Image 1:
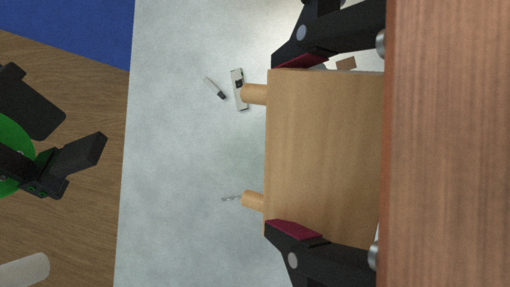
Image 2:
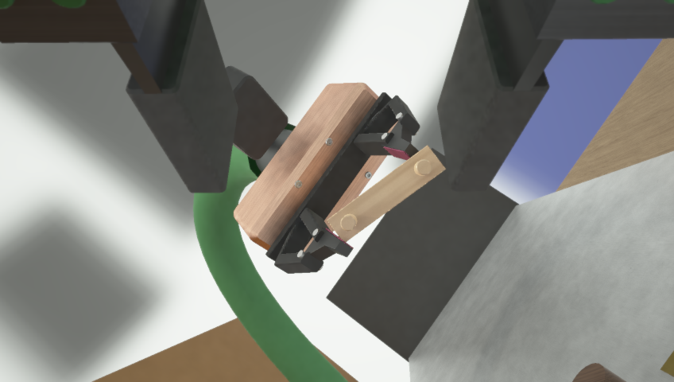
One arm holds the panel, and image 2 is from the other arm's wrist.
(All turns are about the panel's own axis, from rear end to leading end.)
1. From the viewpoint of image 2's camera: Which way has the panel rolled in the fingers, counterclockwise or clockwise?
clockwise
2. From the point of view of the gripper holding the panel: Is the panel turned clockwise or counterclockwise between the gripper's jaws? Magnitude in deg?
counterclockwise, 18°
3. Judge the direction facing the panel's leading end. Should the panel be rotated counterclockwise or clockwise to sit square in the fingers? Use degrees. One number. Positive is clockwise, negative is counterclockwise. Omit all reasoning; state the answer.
-18
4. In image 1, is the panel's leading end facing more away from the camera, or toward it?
away
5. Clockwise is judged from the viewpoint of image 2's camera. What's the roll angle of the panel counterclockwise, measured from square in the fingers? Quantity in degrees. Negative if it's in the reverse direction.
-18
